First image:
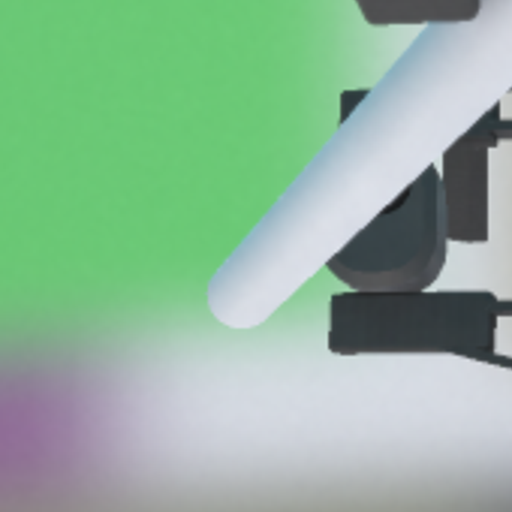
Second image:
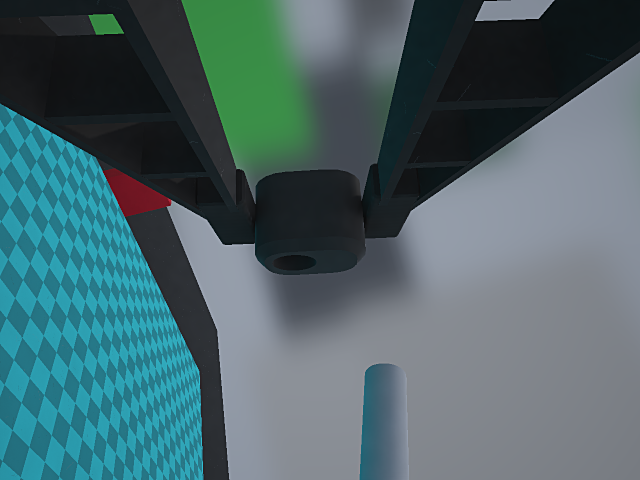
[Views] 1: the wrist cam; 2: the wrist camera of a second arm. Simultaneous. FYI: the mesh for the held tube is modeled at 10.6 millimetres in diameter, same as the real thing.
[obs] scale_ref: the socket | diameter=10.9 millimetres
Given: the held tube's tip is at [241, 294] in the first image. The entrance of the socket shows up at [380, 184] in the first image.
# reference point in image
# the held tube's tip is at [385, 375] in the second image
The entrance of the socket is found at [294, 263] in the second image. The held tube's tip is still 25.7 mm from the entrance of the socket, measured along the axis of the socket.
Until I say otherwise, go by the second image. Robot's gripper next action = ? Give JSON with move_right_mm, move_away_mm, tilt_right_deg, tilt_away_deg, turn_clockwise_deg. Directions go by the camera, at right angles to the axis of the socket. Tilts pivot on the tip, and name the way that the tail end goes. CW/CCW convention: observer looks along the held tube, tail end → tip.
{"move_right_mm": -21.0, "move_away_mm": -18.3, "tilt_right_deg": 8, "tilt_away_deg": 27, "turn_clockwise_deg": 0}

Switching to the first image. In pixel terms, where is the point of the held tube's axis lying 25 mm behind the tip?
[285, 248]

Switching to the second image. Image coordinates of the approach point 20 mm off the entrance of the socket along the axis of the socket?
[296, 345]

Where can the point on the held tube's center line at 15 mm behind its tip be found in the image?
[384, 431]

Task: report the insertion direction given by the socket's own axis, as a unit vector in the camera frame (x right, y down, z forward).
[-0.05, -0.92, 0.39]

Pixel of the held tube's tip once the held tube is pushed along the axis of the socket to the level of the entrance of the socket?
[376, 280]

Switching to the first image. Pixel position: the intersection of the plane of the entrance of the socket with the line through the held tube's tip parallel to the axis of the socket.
[277, 311]

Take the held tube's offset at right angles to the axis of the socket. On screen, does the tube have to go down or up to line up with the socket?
Up

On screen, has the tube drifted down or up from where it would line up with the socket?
Down
